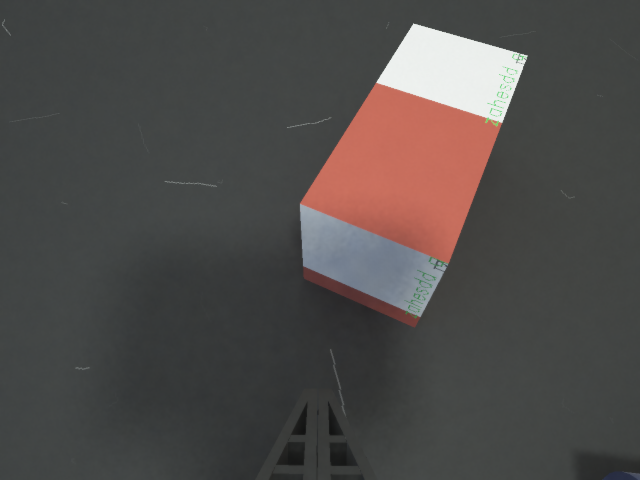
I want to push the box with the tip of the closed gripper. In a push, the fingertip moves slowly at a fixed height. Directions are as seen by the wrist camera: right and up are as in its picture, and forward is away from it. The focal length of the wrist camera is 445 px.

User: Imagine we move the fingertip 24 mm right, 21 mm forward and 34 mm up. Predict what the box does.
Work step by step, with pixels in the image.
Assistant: The push goes from (317, 415) to (410, 253).
In the image, it goes mostly up.
The center of mass is at (414, 168). Projected to the push's height, it's at (408, 188).
The push's line passes right of the center of mass.
Pushing up, right of the center of mass, turns it counterclockwise.
Answer: It slides, and turns counterclockwise by about 10° (seen from above).

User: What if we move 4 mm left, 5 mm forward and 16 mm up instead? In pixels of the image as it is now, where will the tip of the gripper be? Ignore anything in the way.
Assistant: (300, 335)

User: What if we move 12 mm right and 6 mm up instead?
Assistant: (375, 384)
